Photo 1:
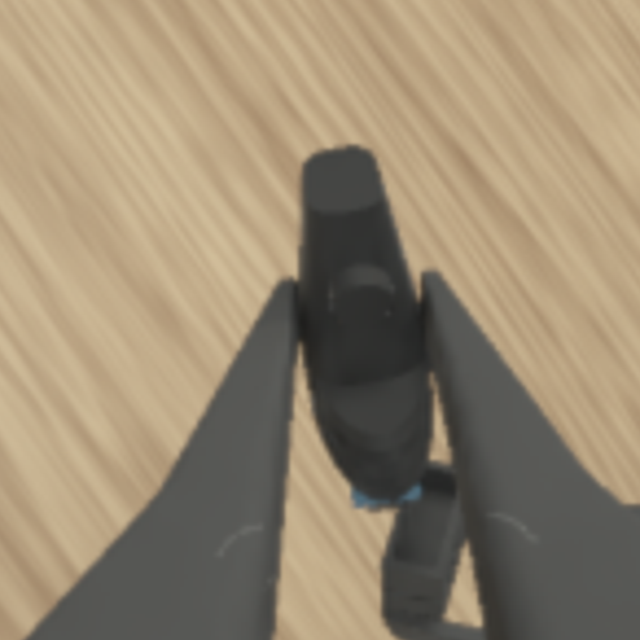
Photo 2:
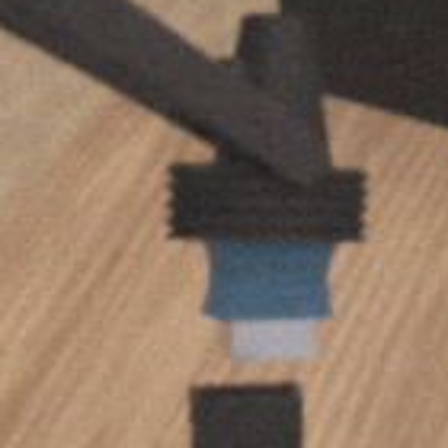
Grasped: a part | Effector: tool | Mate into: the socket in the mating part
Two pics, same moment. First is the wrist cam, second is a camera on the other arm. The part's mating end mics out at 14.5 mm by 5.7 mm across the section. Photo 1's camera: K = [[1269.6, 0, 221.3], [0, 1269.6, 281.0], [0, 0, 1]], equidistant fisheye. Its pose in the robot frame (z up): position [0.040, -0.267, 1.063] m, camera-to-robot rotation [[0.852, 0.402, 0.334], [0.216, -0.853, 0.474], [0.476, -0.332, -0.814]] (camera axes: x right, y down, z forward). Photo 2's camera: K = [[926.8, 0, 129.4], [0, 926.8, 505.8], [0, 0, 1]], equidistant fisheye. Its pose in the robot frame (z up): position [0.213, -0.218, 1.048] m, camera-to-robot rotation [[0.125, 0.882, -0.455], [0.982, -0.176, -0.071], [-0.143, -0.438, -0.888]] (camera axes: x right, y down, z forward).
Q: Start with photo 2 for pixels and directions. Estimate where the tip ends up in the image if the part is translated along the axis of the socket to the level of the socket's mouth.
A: x=266, y=375
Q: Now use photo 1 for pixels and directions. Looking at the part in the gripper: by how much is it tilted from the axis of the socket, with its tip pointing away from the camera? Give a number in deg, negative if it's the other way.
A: -5.4
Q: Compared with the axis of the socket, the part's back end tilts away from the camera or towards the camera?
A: away
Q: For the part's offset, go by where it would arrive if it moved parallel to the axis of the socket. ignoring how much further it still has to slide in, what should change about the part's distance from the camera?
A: make it closer
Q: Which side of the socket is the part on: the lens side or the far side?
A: the far side
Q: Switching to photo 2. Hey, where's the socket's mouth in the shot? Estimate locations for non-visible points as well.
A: x=245, y=391
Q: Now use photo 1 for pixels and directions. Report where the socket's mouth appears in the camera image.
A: x=427, y=515
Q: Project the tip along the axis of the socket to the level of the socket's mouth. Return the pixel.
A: x=380, y=480
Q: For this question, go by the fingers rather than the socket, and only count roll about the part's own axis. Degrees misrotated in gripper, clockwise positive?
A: -6.0°
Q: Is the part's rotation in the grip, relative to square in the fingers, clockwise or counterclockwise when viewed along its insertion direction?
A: Counterclockwise
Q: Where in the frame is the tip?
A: x=379, y=469
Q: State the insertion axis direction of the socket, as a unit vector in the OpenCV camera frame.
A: [0.13, 0.60, 0.79]
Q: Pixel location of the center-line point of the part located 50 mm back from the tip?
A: x=346, y=210
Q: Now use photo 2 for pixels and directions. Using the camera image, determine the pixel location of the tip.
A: x=265, y=356
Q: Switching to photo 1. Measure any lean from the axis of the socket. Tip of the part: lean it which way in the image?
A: Left
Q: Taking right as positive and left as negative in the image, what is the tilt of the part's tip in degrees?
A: 2.5°
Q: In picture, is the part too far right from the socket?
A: No
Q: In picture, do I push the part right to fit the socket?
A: Yes
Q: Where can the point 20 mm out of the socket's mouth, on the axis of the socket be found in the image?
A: x=428, y=444
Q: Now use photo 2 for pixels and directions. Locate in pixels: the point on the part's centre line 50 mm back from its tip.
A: x=274, y=46
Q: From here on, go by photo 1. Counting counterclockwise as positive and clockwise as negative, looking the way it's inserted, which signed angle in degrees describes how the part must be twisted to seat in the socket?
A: -23.9°
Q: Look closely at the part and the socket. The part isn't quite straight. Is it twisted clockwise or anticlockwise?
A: anticlockwise
